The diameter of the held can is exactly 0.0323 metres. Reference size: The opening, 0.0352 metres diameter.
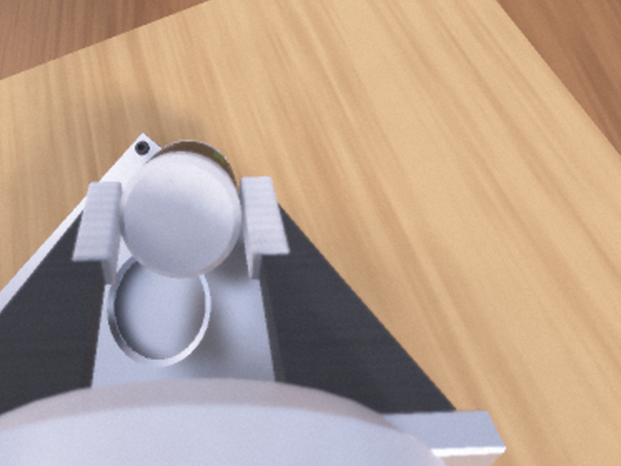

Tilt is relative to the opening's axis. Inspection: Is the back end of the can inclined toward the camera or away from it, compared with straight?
The back end is inclined 19° toward the camera.
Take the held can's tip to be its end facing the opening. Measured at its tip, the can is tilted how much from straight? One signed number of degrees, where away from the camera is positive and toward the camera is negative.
+19°
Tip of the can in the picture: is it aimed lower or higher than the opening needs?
higher
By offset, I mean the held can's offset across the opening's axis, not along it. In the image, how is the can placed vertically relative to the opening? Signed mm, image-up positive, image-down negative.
+40.6 mm
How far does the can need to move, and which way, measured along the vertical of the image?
40.6 mm toward the bottom
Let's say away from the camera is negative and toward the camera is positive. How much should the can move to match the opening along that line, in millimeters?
-1.2 mm
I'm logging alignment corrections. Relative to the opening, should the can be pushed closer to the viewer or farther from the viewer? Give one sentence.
It should be pushed farther from the viewer.
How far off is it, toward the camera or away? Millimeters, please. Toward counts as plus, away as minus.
+1.2 mm
